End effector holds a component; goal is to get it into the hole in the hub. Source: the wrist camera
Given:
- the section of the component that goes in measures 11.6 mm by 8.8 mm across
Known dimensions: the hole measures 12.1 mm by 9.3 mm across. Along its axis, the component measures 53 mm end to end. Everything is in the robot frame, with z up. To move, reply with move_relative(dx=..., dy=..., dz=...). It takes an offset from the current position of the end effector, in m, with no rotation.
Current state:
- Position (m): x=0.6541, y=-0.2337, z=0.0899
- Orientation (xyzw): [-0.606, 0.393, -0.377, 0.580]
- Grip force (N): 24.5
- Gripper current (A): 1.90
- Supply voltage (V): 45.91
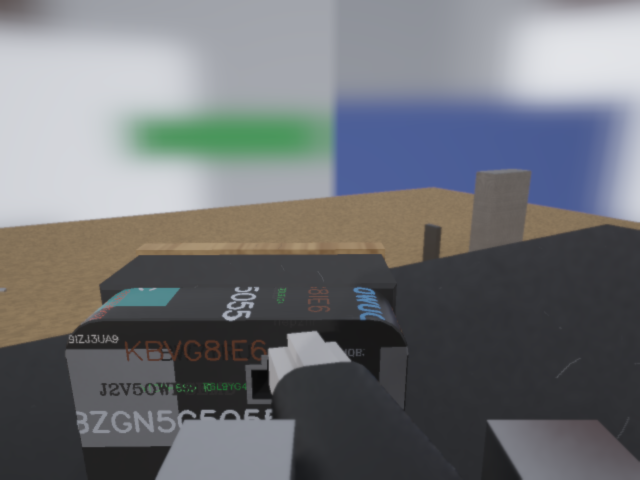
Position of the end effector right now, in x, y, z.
x=0.6541, y=-0.2337, z=0.0899
